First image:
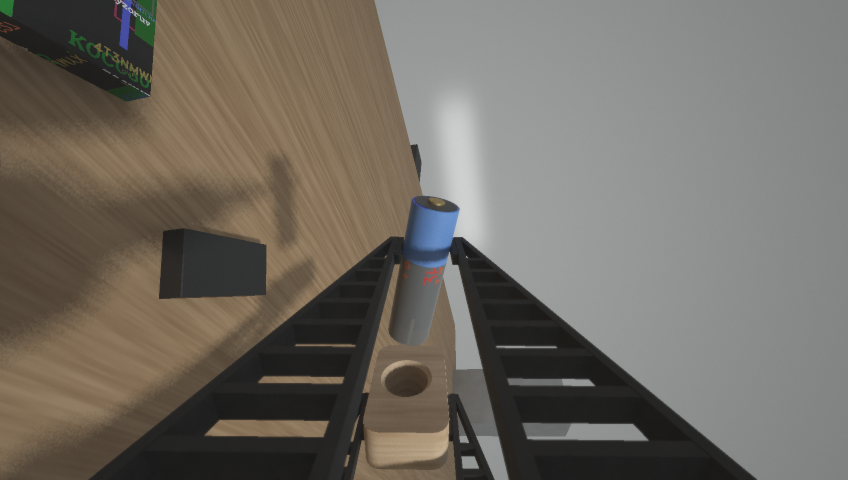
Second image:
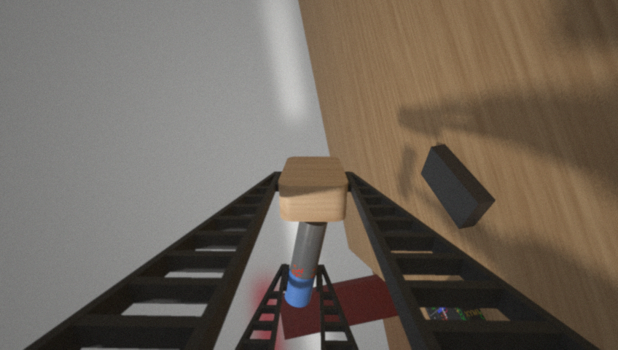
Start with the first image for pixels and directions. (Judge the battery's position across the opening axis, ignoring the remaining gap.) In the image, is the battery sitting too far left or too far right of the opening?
Right
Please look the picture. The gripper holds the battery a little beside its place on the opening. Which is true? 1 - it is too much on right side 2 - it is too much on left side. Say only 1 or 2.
1
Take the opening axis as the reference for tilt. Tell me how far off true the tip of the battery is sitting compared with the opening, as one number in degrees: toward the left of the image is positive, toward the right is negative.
10°
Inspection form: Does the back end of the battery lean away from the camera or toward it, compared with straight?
The back end leans 7° toward the camera.
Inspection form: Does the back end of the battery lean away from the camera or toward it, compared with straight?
The back end leans 7° toward the camera.
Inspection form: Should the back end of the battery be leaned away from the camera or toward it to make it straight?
The back end should be leaned 7° away from the camera.
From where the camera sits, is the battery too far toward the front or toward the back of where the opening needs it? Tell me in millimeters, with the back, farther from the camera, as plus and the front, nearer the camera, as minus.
+7.8 mm
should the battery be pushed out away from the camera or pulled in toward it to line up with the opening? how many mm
pulled in toward the camera, 7.8 mm
